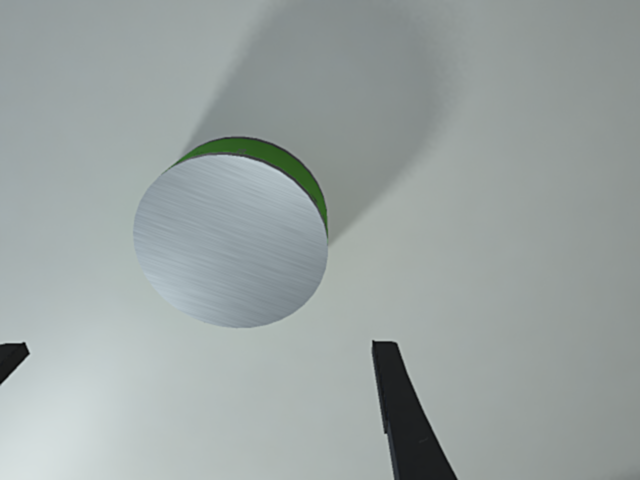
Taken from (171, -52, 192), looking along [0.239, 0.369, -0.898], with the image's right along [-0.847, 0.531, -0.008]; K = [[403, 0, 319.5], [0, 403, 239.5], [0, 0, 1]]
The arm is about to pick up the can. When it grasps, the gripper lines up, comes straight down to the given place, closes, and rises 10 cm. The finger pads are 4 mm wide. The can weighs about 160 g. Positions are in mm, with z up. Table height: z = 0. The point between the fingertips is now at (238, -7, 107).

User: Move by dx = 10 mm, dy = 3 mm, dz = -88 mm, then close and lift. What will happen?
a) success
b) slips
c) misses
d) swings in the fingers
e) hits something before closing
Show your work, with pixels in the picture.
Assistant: Open fingertips: (140, 235) and (335, 233)
Their height above the table: 19 mm
Way in: clear.
The fingers overlap it by 16 mm from their tips.
Width at the pads: 84 mm
Once gripped, the pads press on it head-on.
Weight: about 160 g
Center of mass: (238, 233), 1 mm horizontally from the middle of where it's gripped
The pads can hold that.
Answer: a
